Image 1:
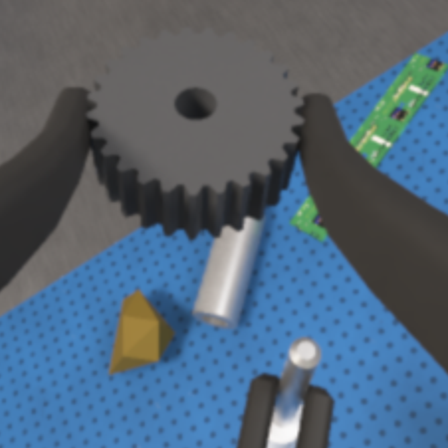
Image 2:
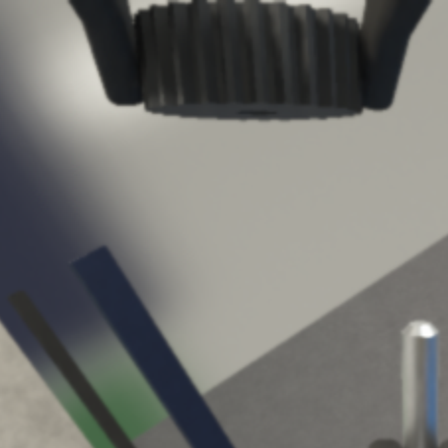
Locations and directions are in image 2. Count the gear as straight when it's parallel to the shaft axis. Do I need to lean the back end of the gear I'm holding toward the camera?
Yes.
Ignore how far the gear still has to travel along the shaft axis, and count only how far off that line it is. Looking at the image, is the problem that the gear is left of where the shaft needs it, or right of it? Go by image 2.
It's left of it.
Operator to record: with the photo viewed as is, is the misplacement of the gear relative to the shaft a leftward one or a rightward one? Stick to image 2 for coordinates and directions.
Leftward
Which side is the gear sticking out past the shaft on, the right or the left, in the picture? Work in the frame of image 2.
left
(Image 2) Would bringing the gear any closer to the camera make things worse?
No
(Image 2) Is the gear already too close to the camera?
No
